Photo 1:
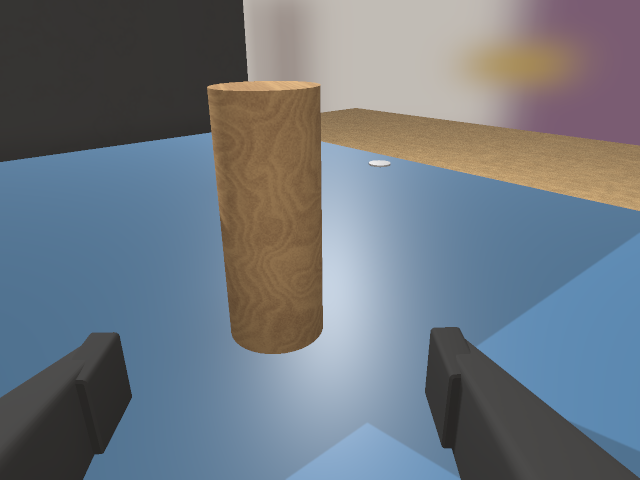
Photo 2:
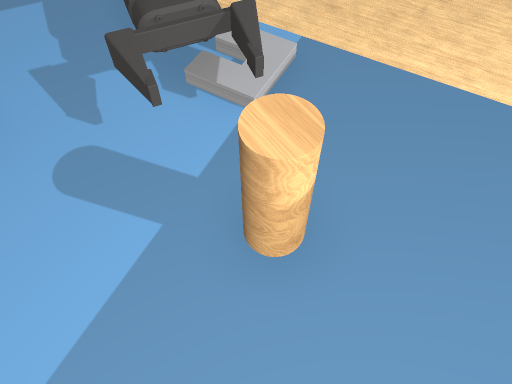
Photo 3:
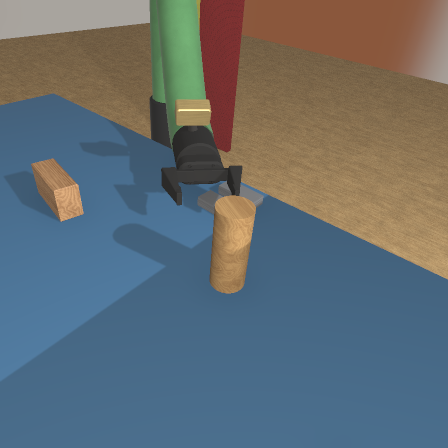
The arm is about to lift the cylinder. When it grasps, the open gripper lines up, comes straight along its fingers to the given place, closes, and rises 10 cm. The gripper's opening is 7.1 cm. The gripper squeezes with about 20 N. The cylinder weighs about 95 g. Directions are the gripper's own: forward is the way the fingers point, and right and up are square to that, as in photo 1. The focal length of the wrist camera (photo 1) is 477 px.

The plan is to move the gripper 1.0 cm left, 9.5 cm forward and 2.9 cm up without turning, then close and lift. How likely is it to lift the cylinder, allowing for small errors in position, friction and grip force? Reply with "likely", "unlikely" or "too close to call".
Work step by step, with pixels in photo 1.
Open fingertips: (177, 153) and (356, 151)
Their height above the table: 8.4 cm
Way in: clear.
The fingers overlap it by 1.7 cm from their tips.
Width at the pads: 4.1 cm
Once gripped, the pads press on it about 10° from head-on.
Weight: about 95 g
Center of mass: (271, 218)
The pads can hold that.
Answer: likely
